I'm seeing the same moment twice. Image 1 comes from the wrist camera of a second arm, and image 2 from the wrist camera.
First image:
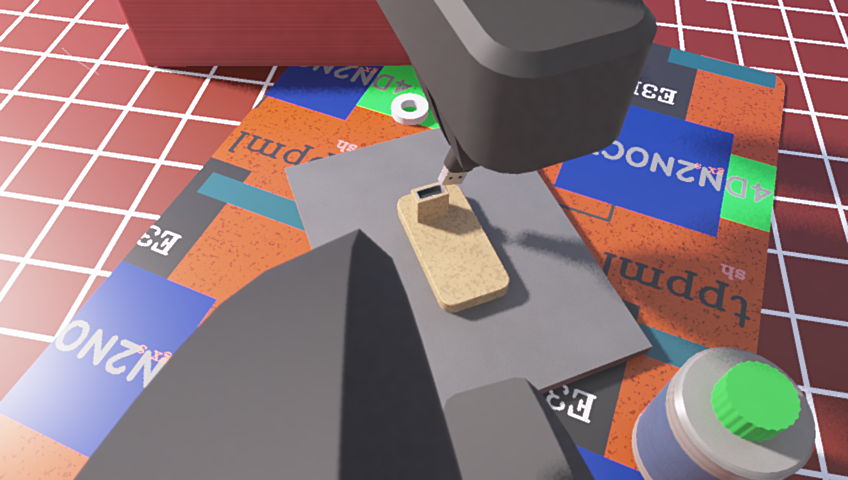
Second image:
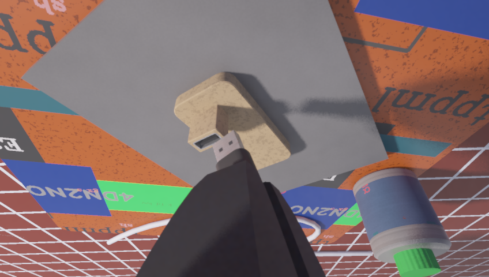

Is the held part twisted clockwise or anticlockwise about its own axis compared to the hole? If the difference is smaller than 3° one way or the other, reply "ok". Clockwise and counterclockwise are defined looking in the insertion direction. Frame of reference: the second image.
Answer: ok
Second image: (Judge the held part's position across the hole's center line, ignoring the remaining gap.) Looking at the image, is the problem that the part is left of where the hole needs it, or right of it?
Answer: It's right of it.
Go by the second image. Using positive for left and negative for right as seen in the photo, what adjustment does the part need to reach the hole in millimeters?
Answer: +7.9 mm
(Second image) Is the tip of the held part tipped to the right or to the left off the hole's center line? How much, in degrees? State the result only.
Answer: left, 16°
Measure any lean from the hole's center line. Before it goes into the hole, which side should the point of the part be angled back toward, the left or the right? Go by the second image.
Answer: It should be angled back toward the right.
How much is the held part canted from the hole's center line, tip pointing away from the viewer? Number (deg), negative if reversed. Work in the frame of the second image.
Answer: 6
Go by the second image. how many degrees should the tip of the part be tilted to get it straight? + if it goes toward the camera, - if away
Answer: +6°
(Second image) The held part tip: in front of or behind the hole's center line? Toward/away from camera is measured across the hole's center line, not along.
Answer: in front
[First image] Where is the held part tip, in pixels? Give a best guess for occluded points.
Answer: (449, 181)
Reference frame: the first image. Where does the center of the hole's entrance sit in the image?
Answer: (430, 191)
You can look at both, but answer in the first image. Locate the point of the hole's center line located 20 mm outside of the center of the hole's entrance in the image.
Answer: (431, 164)
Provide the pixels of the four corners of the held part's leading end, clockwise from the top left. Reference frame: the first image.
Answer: (437, 179), (458, 176), (462, 183), (440, 186)
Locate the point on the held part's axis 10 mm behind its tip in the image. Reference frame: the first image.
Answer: (456, 168)
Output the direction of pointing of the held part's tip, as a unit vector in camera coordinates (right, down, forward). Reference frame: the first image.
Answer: [-0.30, 0.56, 0.77]
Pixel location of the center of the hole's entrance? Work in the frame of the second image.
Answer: (207, 141)
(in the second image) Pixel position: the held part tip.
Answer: (225, 139)
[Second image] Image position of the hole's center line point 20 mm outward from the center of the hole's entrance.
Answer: (204, 178)
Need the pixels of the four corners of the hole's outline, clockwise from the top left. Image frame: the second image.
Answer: (193, 143), (215, 133), (222, 139), (200, 149)
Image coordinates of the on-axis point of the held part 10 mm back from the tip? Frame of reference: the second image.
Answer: (231, 156)
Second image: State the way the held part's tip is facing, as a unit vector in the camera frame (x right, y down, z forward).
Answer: [-0.30, -0.68, 0.67]
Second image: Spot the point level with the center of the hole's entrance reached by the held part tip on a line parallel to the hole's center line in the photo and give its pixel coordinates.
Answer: (225, 133)
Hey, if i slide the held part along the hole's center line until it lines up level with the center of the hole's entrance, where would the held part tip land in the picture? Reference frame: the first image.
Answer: (449, 186)
